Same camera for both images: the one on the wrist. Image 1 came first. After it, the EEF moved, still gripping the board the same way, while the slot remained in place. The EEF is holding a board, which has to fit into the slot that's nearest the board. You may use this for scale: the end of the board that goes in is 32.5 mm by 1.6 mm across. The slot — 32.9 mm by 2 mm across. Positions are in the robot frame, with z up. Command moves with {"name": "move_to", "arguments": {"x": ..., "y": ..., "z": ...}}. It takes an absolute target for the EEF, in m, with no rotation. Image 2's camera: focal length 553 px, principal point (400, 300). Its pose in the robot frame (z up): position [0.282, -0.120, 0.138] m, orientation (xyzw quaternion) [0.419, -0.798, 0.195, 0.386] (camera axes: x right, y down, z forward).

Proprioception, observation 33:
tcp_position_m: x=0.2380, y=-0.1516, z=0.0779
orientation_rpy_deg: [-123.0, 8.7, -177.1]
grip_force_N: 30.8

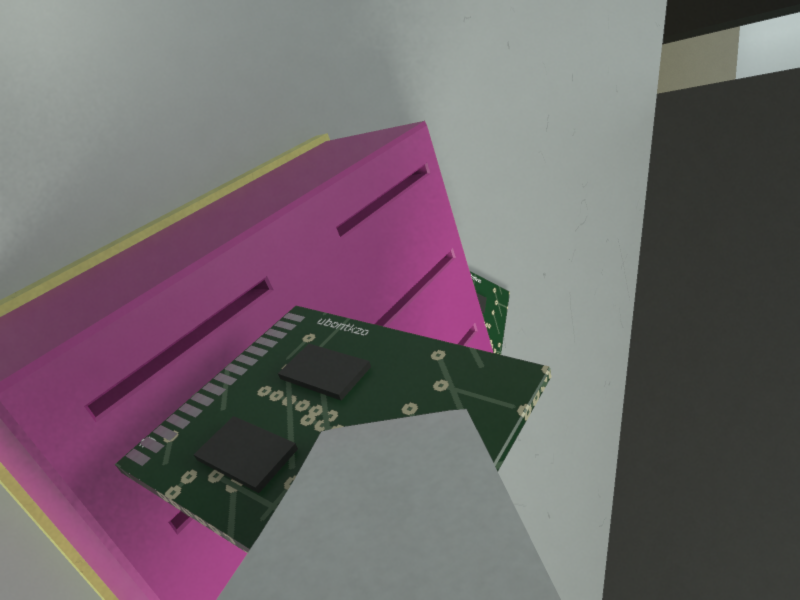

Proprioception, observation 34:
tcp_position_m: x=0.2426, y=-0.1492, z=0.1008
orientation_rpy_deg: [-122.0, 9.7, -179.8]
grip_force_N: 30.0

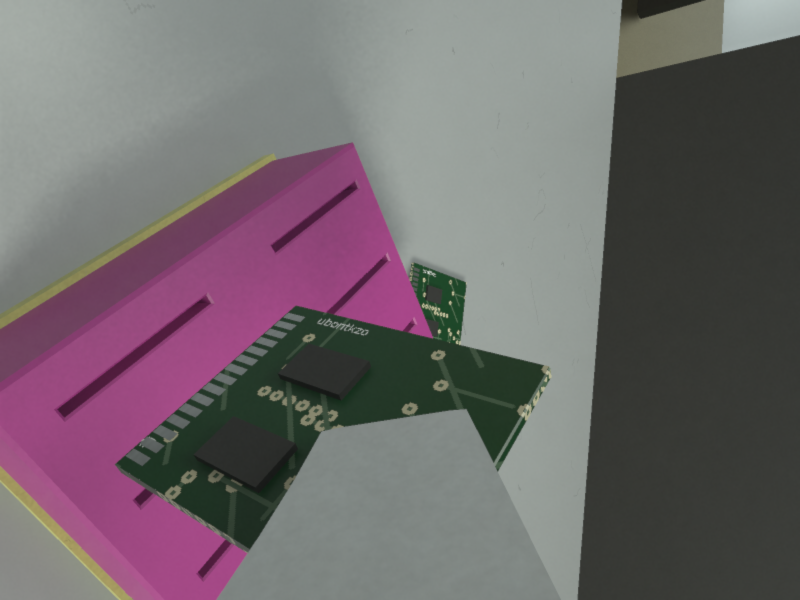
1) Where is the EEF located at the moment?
x=0.2426, y=-0.1492, z=0.1008
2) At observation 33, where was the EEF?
x=0.2380, y=-0.1516, z=0.0779
